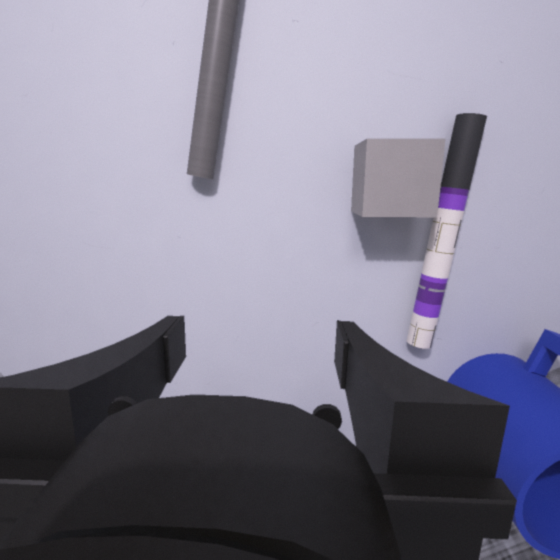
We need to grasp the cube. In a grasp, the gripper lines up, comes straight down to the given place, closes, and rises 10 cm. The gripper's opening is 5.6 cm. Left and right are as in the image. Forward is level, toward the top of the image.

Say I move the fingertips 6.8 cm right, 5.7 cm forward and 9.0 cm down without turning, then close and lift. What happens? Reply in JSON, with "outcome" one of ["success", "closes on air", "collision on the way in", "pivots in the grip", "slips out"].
{"outcome": "success"}

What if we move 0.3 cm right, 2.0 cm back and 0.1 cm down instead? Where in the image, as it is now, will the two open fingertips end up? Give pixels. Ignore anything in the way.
(197, 383) and (340, 388)

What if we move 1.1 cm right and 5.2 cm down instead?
(235, 295) and (346, 299)

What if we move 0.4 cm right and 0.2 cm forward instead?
(195, 332) and (345, 337)

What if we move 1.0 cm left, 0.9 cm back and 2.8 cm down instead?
(182, 330) and (305, 334)
